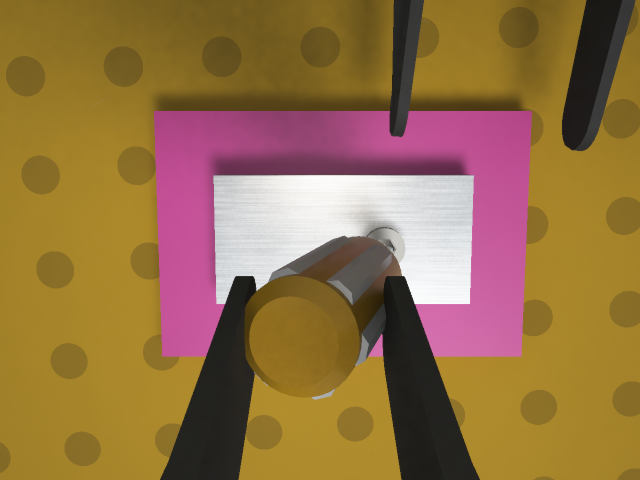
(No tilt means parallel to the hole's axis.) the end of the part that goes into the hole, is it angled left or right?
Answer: right
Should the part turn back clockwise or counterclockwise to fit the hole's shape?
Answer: counterclockwise
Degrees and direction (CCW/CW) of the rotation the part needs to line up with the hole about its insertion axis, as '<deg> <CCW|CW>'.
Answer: 19 CCW
